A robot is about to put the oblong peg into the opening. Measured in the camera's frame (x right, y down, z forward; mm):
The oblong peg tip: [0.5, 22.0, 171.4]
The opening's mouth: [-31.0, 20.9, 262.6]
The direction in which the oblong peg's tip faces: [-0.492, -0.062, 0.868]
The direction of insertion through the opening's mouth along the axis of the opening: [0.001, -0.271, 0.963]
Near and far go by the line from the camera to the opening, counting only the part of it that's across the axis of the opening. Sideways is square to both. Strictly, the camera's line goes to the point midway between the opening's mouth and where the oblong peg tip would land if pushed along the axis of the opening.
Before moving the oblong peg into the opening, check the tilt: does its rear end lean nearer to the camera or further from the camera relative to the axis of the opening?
Nearer

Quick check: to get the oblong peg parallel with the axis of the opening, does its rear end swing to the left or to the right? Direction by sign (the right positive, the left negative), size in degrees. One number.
-26.8

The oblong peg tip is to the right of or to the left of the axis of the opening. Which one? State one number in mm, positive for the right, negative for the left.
26.4

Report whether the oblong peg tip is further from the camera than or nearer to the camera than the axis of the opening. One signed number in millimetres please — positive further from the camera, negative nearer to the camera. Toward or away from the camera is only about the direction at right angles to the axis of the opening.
-29.2
